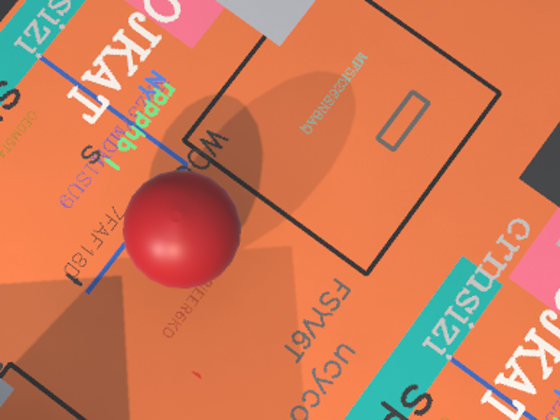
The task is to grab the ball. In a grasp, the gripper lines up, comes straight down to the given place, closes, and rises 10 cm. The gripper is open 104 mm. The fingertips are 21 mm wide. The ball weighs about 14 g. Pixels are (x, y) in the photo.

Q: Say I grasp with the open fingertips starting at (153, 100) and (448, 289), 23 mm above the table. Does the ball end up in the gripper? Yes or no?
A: No
